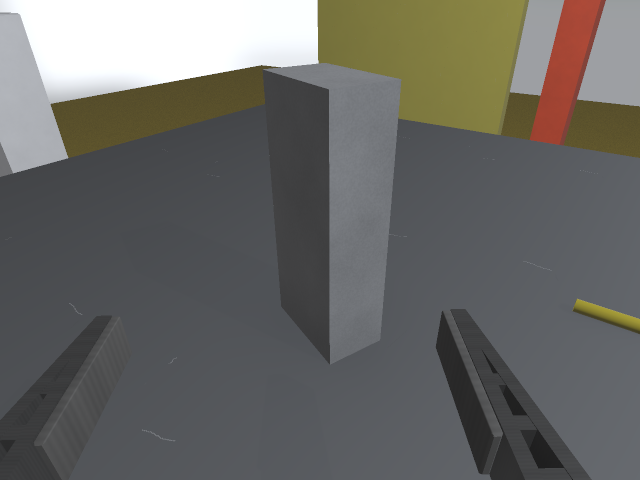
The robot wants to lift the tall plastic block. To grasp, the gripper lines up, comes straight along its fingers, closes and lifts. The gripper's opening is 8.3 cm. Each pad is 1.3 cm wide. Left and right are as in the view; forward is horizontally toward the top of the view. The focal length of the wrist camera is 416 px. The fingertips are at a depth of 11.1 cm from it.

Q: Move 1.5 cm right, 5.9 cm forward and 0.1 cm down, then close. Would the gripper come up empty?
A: No
